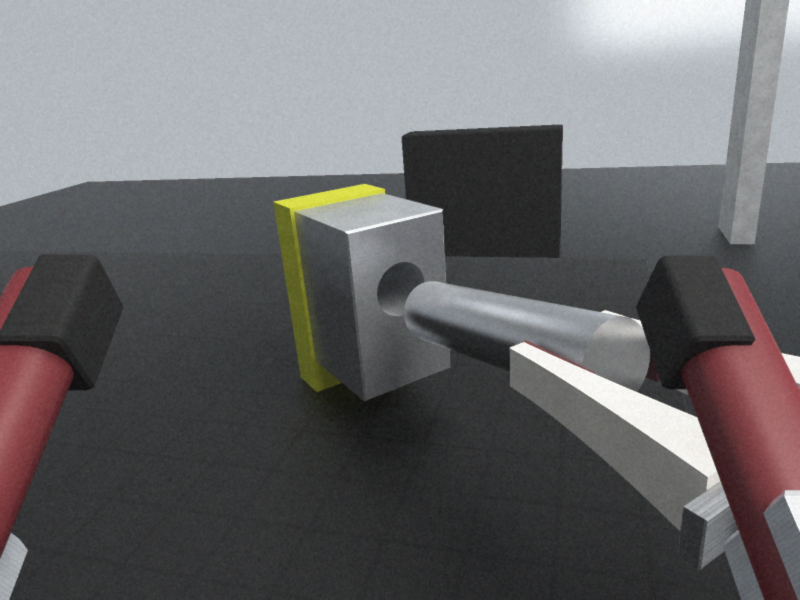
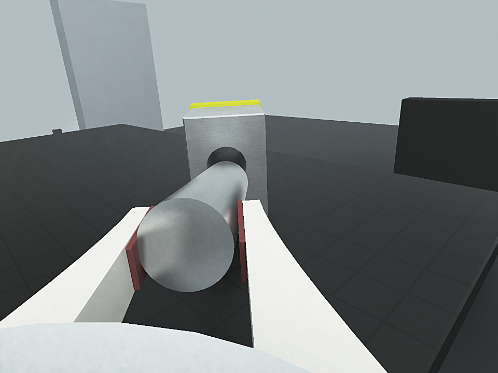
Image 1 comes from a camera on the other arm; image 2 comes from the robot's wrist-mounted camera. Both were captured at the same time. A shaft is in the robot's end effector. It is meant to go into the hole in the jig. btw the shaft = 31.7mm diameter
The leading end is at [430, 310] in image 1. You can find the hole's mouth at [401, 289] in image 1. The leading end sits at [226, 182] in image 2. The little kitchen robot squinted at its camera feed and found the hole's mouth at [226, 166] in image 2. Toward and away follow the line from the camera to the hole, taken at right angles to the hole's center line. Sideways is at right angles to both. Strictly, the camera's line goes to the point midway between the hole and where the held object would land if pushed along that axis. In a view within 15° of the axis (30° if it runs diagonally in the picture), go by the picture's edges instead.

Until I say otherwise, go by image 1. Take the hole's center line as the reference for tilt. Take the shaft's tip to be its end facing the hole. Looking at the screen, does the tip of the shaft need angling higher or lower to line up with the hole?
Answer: Higher

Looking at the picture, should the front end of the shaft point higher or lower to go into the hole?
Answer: higher

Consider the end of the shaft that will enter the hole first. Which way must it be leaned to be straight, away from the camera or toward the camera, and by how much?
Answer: Toward the camera, 9.6°

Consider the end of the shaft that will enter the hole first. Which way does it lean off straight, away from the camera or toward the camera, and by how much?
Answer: Away from the camera, 9.6°
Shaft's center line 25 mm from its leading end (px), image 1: [455, 317]
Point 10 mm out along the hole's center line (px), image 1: [411, 294]
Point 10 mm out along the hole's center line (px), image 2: [226, 169]
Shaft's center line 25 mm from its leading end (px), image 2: [222, 189]
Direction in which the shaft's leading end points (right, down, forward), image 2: [0.03, -0.17, 0.98]
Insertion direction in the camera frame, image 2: [-0.05, -0.35, 0.94]
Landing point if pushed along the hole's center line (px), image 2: [226, 171]
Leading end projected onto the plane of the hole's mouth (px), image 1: [401, 296]

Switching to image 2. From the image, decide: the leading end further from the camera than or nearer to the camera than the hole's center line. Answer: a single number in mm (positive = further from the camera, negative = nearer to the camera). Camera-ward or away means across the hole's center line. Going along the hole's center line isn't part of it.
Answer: 4.2

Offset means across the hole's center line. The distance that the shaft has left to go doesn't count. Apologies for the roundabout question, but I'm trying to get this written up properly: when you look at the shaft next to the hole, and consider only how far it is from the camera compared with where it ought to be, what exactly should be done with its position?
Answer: Move it closer to the camera
